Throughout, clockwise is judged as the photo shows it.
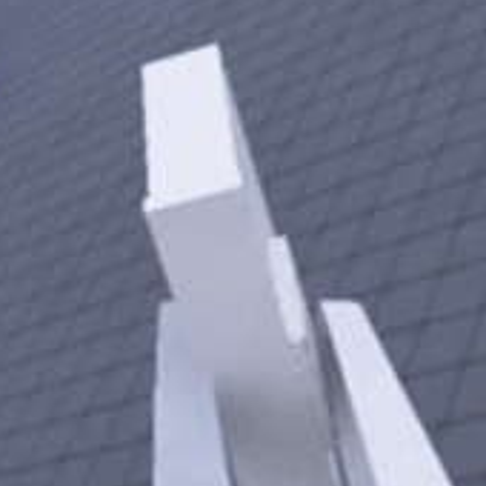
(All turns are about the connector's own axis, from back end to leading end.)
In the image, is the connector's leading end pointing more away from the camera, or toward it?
away
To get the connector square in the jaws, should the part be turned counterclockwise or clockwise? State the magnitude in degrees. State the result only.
clockwise, 19°
